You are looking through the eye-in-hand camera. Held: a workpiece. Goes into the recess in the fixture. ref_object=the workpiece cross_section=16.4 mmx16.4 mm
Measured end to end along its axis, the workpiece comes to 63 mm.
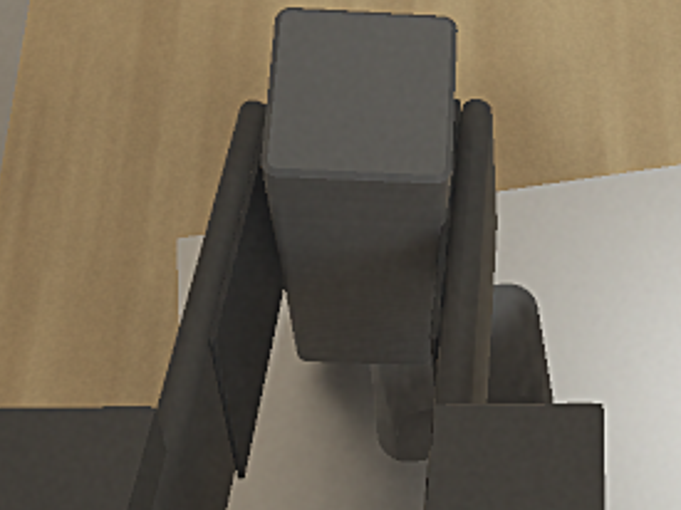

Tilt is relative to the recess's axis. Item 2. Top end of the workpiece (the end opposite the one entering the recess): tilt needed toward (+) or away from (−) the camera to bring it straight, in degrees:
-11°

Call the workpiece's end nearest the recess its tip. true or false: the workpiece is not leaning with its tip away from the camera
false

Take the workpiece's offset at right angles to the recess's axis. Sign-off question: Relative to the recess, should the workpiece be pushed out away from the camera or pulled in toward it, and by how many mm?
In toward the camera, 9.9 mm

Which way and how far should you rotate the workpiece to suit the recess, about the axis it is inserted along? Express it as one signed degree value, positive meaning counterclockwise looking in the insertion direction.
+9°

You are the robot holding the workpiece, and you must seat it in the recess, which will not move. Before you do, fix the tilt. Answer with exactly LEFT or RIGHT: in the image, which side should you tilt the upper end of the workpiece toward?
LEFT

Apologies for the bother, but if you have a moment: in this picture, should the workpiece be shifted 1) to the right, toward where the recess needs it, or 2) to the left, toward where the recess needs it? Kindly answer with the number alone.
1
